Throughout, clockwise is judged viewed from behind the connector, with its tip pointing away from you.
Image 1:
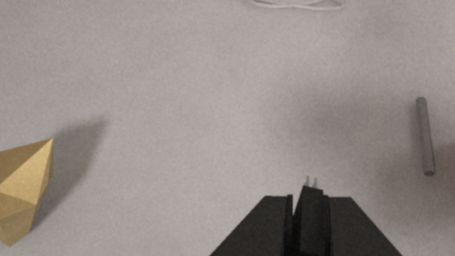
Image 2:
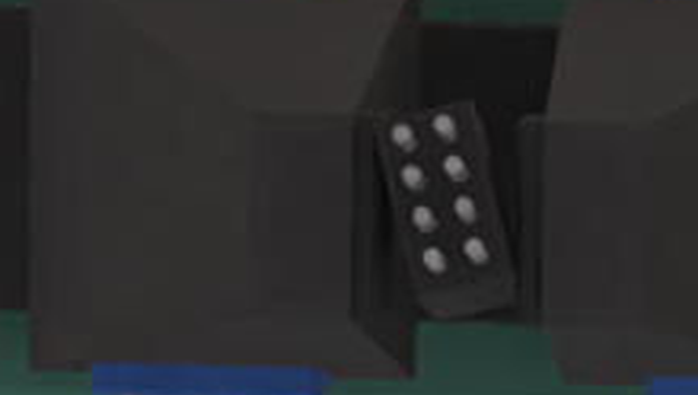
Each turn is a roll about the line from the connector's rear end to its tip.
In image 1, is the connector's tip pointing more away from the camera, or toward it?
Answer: Away
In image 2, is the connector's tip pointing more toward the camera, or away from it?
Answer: Toward
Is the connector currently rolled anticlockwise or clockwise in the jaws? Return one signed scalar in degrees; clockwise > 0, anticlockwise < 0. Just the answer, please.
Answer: 14.9
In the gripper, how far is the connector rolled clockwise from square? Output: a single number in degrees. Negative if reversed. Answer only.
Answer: 14.9
